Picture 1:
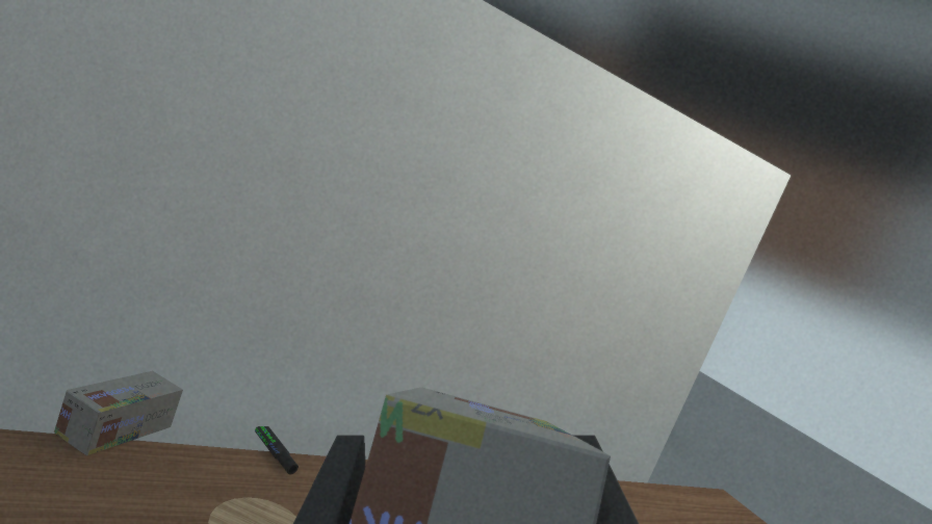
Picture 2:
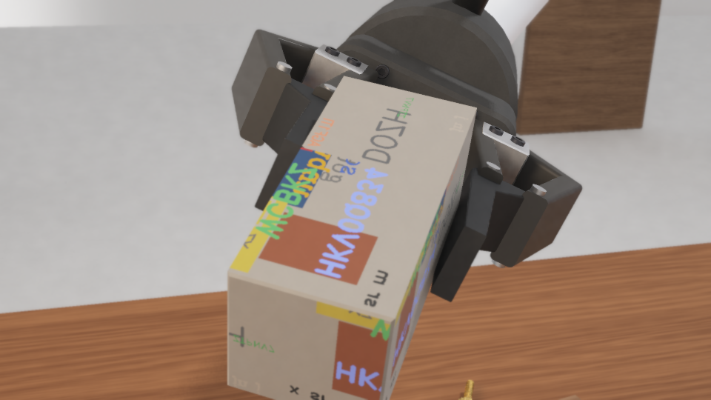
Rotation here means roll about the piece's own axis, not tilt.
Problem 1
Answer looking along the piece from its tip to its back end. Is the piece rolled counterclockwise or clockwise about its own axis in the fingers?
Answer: Counterclockwise

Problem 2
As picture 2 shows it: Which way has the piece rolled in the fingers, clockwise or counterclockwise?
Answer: Counterclockwise

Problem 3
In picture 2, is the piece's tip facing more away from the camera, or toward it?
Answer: Toward
